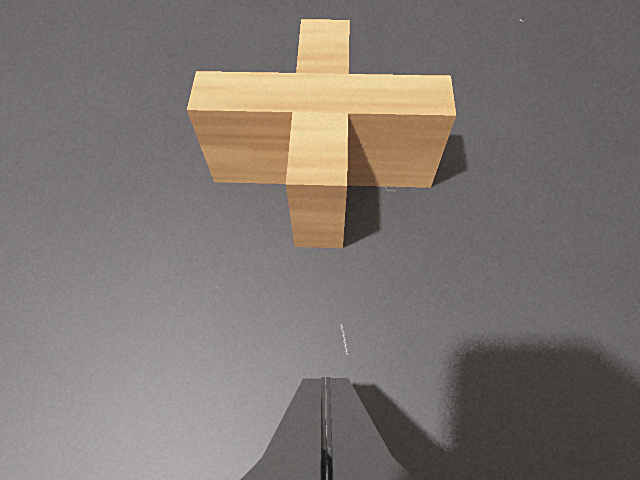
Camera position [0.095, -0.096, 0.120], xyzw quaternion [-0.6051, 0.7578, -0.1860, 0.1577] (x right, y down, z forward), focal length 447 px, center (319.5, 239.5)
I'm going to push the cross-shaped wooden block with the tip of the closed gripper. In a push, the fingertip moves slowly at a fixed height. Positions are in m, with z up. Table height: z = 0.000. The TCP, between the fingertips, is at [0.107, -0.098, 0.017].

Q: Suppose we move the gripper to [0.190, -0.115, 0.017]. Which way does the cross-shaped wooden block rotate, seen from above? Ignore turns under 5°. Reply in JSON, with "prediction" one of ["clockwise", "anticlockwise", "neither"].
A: {"prediction": "neither"}
